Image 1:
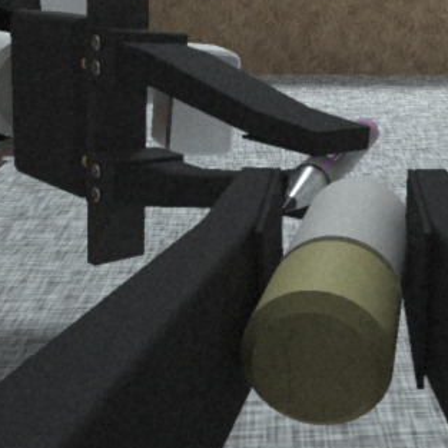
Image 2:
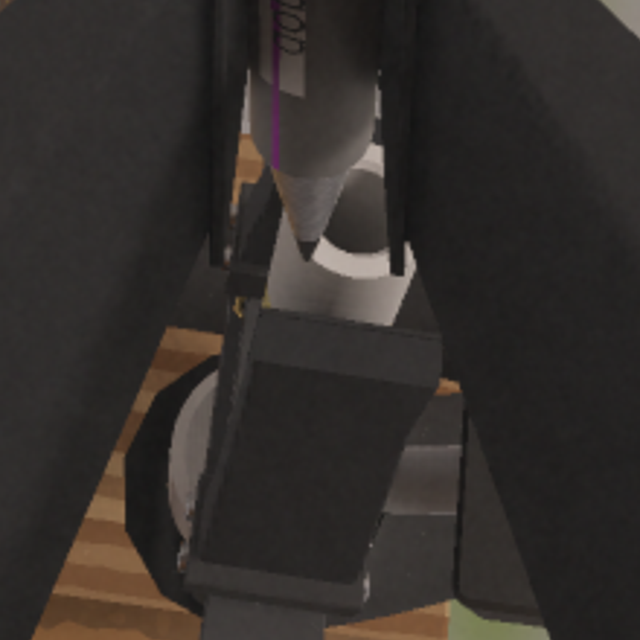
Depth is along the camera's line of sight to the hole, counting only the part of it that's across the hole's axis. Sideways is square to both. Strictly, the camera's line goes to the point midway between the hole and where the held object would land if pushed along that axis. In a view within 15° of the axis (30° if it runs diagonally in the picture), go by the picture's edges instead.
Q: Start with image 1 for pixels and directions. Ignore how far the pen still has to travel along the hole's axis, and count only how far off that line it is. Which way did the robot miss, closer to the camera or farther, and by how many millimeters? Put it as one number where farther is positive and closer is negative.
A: +15 mm

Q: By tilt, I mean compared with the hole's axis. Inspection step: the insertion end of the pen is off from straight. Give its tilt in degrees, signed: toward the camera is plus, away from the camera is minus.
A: 4°

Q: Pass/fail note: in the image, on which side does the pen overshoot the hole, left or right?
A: Left

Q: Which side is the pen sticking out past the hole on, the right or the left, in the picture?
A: left

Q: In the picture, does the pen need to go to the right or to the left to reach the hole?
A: It needs to go to the right.

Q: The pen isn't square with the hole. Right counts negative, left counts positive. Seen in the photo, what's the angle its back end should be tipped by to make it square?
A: 5°

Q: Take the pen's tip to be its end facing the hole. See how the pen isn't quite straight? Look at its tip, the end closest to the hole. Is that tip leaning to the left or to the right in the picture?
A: Left
